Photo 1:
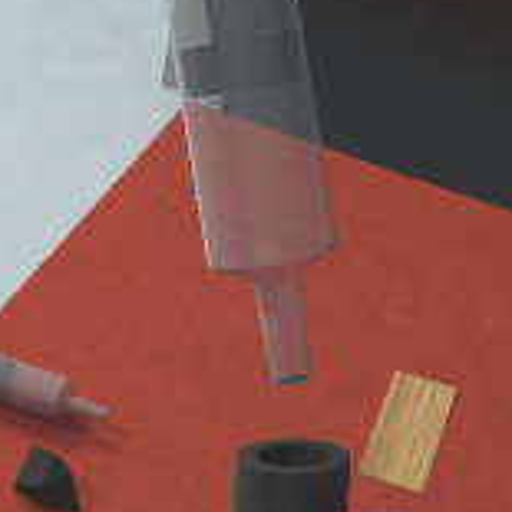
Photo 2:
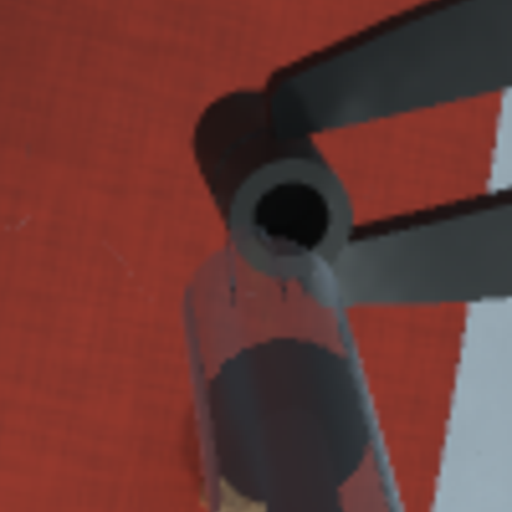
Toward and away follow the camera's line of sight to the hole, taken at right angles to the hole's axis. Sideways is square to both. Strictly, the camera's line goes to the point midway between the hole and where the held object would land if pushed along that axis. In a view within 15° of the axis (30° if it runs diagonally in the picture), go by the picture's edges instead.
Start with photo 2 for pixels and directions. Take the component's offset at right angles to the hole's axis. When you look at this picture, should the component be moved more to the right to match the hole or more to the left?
right

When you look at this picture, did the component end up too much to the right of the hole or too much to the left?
left

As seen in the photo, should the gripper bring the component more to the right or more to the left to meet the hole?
It should bring it more to the right.

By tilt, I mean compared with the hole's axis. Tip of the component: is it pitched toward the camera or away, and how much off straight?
Toward, 8°

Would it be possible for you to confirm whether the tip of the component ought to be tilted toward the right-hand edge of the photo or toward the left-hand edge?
It ought to be tilted toward the left-hand edge.

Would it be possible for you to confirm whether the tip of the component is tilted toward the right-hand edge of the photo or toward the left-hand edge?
It is tilted toward the right-hand edge.
